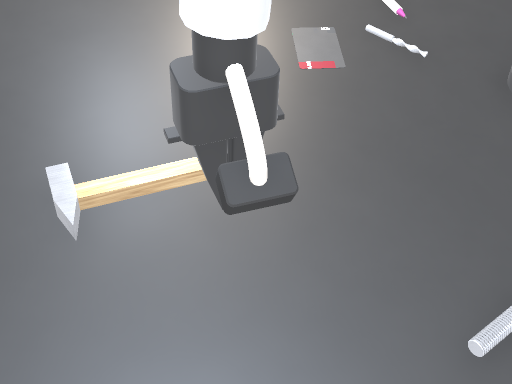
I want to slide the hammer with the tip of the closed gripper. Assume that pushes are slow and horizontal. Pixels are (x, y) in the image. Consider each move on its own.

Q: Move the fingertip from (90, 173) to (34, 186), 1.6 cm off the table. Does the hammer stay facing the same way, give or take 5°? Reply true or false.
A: false

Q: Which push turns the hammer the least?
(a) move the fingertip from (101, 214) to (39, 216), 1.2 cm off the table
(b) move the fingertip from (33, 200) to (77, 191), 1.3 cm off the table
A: (b)

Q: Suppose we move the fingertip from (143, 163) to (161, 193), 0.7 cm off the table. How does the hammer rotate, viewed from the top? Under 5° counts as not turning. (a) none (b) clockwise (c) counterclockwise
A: b

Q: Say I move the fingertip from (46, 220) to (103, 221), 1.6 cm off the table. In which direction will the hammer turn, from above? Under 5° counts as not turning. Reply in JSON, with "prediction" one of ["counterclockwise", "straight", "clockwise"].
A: {"prediction": "counterclockwise"}

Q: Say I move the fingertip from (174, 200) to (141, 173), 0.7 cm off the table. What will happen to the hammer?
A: It slides, and turns counterclockwise by about 25° (seen from above).

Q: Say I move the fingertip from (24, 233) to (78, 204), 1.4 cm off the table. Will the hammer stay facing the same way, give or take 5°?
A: No

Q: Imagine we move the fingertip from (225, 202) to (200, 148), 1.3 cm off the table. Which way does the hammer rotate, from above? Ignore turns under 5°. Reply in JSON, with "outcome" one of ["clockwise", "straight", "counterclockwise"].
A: {"outcome": "counterclockwise"}
